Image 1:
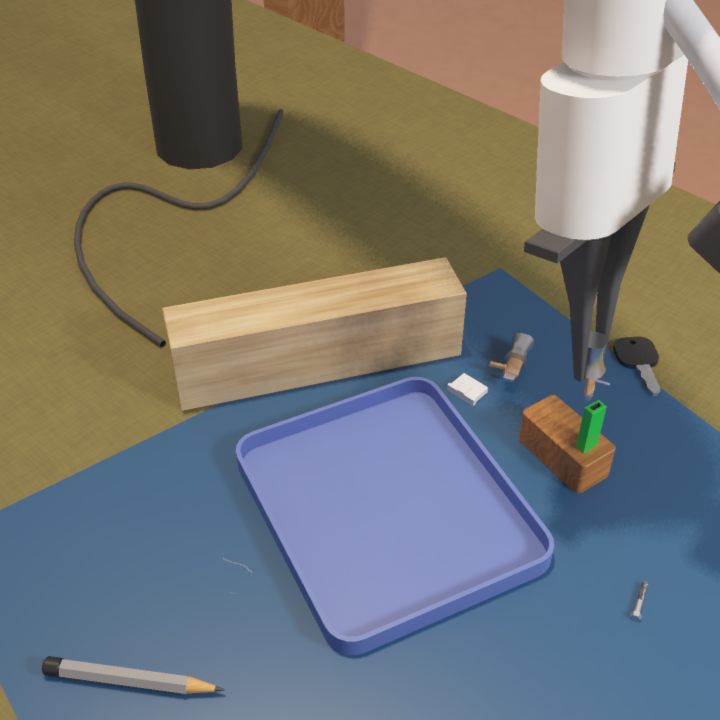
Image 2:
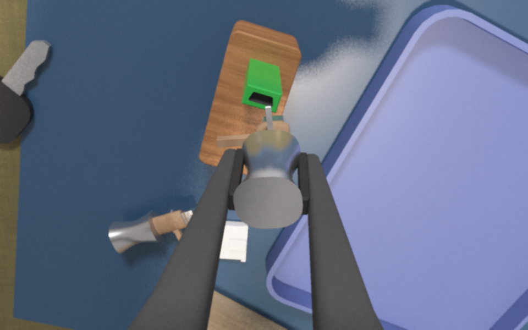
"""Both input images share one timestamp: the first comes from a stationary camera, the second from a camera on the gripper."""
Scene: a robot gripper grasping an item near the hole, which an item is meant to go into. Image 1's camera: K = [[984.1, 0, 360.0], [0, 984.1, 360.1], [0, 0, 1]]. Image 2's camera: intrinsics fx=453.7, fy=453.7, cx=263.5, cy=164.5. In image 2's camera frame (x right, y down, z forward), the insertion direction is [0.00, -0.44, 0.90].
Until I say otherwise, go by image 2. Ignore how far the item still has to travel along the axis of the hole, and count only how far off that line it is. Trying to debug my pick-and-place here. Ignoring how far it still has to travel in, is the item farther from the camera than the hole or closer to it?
Farther
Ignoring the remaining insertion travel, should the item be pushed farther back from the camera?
No.
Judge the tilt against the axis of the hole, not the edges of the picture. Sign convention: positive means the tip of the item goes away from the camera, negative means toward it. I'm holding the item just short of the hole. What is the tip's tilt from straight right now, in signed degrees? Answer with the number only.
-7
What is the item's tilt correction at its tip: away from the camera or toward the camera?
The tip needs 7° away from the camera.
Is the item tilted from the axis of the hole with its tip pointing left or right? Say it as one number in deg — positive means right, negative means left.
3
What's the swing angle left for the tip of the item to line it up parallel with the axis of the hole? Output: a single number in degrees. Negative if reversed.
3
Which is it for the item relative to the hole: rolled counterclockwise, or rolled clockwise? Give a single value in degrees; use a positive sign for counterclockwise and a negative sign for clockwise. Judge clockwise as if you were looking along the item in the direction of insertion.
23
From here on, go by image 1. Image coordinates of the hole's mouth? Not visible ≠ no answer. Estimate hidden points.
[595, 406]
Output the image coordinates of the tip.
[588, 397]
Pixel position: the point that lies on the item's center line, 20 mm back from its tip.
[591, 367]
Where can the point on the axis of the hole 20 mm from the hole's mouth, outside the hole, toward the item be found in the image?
[601, 379]
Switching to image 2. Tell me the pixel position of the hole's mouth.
[261, 99]
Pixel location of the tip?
[273, 119]
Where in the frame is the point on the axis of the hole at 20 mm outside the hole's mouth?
[261, 124]
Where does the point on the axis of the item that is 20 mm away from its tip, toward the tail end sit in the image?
[271, 158]
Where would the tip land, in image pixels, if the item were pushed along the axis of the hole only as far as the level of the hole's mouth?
[273, 110]
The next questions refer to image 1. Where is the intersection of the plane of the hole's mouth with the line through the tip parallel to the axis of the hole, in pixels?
[586, 407]
